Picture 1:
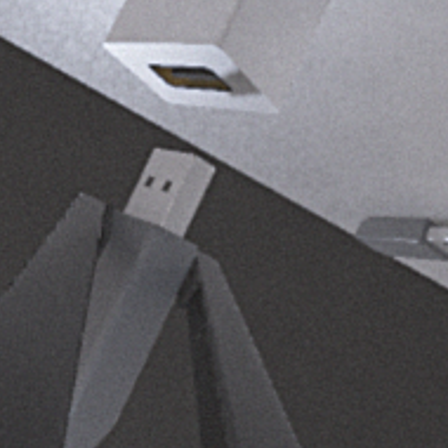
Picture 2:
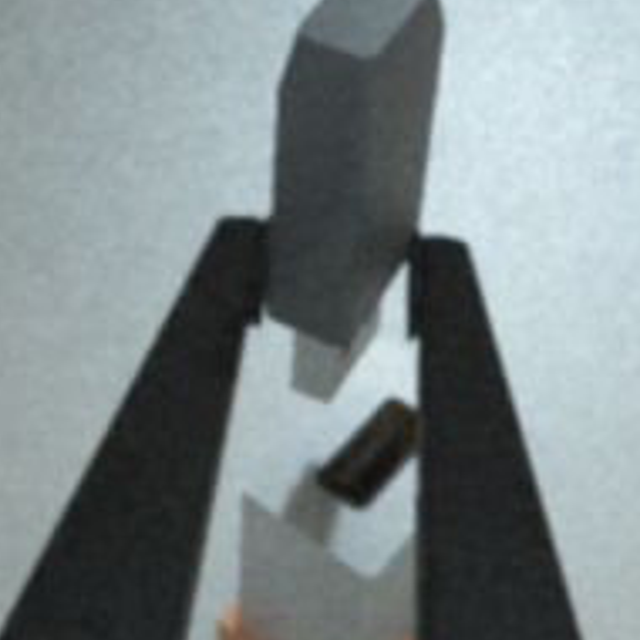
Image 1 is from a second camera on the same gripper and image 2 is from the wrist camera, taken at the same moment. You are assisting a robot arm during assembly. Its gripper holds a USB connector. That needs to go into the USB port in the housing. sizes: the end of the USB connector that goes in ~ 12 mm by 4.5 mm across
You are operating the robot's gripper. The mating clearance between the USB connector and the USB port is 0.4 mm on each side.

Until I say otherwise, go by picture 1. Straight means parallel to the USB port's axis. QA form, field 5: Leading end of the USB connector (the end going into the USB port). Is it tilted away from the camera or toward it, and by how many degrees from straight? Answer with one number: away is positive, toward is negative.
-5°
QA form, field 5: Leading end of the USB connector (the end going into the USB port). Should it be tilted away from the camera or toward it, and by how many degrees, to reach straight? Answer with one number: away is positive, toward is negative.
5°
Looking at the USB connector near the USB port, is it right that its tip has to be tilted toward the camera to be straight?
No
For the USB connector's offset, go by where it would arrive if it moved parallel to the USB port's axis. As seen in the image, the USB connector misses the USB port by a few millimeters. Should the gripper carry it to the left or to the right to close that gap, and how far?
To the left, 4.7 mm
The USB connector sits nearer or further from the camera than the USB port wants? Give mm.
Further, 5.0 mm.
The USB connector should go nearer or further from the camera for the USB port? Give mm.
Nearer, 5.0 mm.
